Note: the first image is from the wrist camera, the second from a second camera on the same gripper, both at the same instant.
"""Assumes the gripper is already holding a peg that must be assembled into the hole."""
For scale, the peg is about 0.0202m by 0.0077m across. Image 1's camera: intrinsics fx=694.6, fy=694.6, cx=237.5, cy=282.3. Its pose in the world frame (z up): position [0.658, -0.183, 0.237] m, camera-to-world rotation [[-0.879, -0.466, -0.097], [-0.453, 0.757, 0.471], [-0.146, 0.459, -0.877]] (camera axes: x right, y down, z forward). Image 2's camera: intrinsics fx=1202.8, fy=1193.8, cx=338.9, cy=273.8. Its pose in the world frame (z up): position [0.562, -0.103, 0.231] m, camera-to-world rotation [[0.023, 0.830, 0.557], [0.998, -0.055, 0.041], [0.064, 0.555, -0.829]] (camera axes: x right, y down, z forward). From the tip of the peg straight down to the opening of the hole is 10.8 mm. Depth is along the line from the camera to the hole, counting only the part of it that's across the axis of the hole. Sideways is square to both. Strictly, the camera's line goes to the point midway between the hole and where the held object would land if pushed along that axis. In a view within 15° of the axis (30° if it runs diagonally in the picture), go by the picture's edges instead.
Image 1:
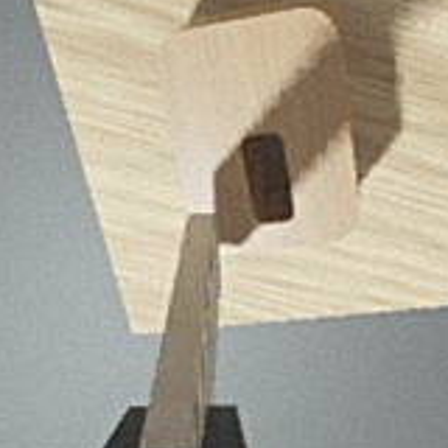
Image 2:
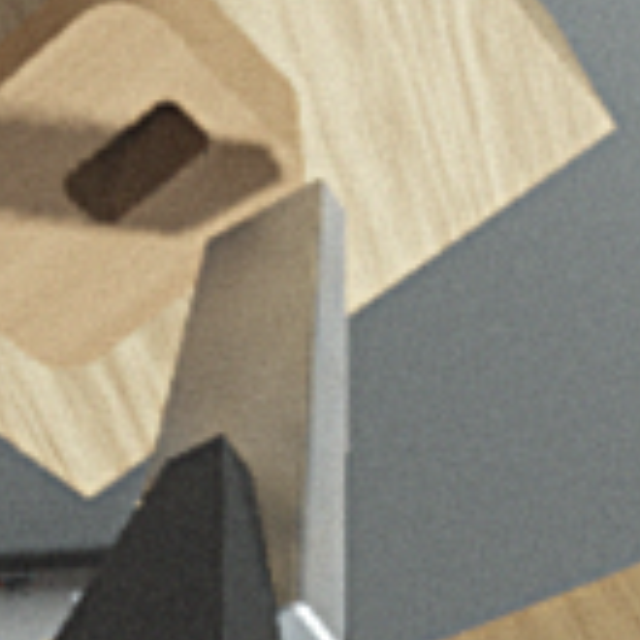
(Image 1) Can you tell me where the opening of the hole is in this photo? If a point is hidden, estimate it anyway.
(268, 180)
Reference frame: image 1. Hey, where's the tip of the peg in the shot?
(204, 250)
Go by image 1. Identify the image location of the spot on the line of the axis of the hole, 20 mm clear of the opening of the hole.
(258, 210)
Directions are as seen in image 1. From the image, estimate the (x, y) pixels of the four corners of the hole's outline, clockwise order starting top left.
(238, 137), (281, 131), (296, 220), (255, 225)
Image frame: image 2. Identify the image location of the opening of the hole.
(135, 164)
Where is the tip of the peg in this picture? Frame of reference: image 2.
(275, 228)
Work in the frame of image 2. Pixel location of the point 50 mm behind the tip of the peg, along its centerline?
(249, 427)
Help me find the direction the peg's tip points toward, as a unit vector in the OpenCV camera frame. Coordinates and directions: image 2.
[0.01, -0.46, 0.89]
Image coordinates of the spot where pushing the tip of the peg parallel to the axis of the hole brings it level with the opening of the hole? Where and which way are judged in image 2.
(274, 191)
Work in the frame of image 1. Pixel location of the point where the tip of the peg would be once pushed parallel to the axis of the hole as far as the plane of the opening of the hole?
(212, 233)
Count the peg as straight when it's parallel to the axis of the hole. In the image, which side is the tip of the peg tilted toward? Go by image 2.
Right
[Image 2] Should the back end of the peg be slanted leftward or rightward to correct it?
It should be slanted rightward.
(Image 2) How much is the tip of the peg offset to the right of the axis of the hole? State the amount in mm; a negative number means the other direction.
21
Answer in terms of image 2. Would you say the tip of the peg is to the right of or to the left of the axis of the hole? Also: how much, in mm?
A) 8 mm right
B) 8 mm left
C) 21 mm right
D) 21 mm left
C
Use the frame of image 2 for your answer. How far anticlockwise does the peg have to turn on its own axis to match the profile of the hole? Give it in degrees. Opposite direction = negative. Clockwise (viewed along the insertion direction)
9
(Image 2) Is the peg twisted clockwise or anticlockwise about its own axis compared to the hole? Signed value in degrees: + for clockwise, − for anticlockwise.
9
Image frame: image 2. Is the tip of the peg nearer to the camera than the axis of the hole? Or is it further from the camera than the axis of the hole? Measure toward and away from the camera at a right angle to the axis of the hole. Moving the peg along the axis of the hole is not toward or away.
further
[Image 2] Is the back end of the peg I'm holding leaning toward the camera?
Yes.
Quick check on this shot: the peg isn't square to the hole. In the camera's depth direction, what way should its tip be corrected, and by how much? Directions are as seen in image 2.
Toward the camera, 6°
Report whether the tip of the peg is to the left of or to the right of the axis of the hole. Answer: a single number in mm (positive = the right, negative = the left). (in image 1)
-8
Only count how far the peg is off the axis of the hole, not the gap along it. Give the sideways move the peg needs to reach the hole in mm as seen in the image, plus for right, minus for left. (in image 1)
+8 mm
